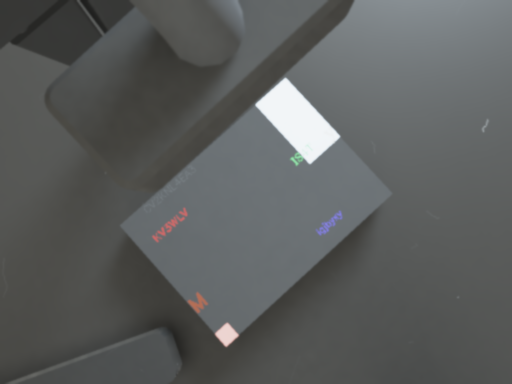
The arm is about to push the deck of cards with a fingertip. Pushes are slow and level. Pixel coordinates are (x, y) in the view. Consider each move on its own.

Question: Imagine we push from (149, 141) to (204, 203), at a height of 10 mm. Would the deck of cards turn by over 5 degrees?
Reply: Yes.

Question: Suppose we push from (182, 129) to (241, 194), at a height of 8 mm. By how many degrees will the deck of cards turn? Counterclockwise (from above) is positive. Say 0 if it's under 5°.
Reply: 0

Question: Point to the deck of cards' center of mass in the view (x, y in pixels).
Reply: (256, 210)

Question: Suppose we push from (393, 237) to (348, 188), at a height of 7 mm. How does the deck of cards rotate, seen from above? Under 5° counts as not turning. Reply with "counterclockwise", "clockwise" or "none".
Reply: counterclockwise

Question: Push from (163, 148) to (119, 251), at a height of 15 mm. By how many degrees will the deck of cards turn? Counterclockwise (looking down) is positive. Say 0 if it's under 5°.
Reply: 9
